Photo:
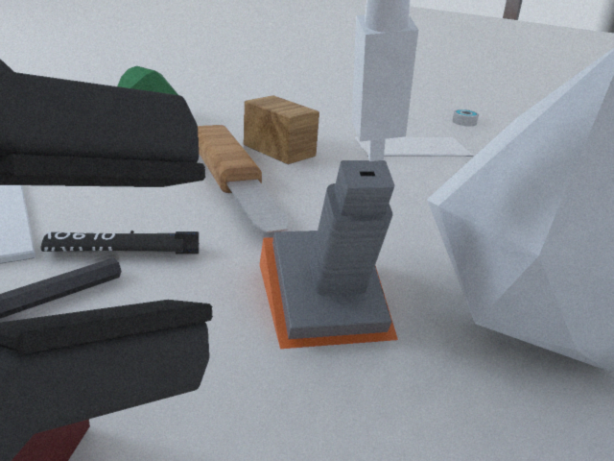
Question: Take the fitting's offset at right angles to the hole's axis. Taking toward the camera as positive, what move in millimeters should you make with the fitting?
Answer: -2 mm
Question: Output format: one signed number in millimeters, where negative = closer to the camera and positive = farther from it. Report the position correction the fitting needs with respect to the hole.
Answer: 2
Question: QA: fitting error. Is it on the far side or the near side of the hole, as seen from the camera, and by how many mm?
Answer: Near side, 2 mm
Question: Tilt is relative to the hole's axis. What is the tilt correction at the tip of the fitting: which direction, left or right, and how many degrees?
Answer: Left, 9°
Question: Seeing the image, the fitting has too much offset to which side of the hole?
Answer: The right
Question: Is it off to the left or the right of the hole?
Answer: right
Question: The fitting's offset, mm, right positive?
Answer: 1 mm
